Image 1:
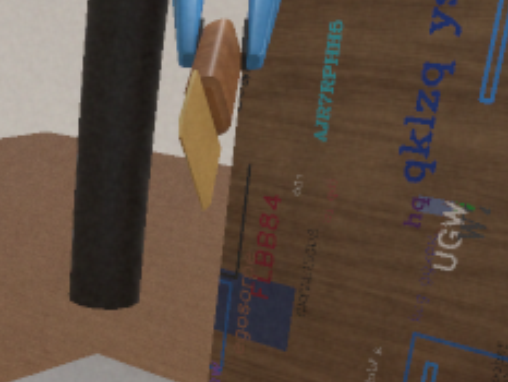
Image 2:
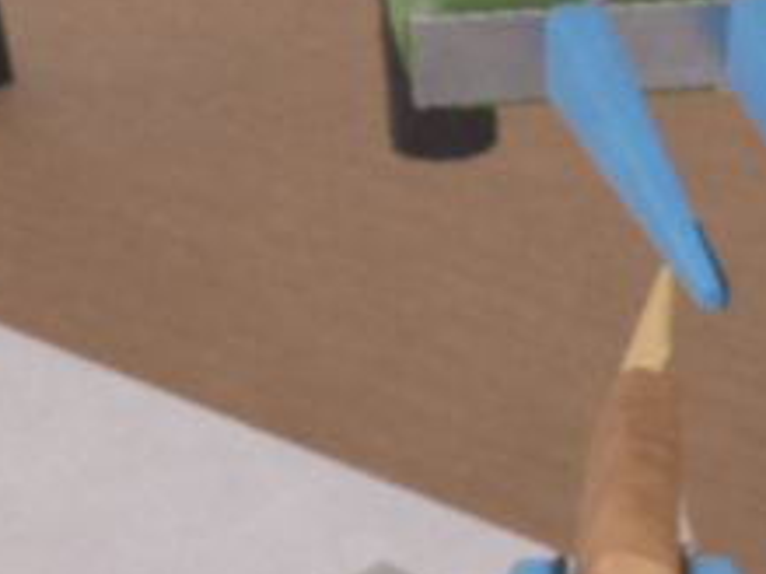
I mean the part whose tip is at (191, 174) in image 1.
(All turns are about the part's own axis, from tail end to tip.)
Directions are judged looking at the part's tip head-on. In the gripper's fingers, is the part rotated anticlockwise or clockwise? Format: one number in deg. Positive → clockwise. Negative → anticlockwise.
-21.6
